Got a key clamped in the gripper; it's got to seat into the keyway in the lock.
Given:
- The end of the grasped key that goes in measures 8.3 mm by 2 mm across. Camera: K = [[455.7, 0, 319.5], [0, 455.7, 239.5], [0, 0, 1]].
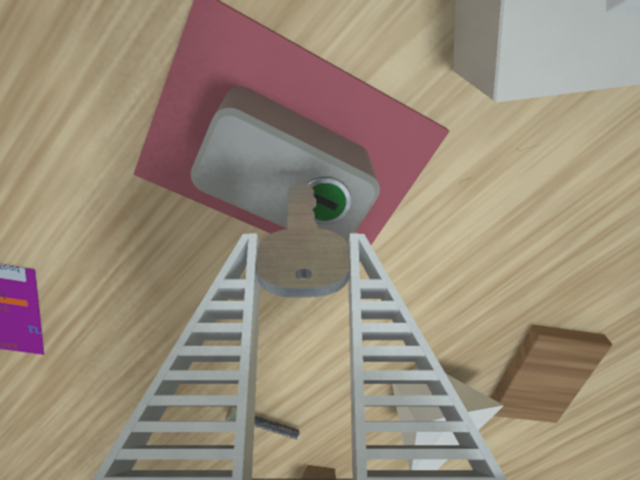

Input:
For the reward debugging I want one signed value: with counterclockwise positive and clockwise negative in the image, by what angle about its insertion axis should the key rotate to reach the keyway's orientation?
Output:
-28.1°

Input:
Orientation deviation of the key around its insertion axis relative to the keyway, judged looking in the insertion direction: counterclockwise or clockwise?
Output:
counterclockwise

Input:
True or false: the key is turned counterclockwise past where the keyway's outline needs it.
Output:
True

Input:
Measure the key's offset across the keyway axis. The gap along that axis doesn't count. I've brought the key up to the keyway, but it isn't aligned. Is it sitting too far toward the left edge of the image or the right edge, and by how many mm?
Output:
The left edge, 7.2 mm

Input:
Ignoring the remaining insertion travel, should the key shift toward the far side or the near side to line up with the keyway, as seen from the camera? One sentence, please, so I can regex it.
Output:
It should shift toward the far side.

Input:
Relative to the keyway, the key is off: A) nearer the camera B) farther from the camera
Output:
A

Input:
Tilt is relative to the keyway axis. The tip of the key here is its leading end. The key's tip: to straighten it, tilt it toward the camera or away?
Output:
Away, by 5.8°.

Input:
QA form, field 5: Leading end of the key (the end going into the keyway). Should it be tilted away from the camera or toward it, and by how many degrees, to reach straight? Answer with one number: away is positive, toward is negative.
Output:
5.8°

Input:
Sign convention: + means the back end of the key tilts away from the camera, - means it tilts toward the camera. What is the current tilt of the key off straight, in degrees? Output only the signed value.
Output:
+5.8
